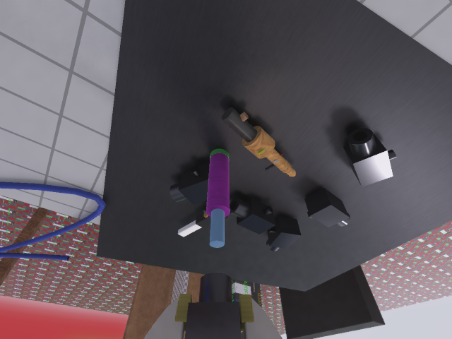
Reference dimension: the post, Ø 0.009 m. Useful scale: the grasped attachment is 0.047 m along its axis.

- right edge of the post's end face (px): x=224, y=244
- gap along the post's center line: 20.1 mm
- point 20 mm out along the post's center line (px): x=215, y=278
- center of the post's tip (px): x=216, y=244
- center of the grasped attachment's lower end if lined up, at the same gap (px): x=215, y=278
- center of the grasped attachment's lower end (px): x=215, y=278
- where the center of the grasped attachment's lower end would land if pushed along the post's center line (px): x=216, y=244
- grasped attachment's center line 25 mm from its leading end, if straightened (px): x=214, y=335
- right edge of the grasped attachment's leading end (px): x=231, y=279
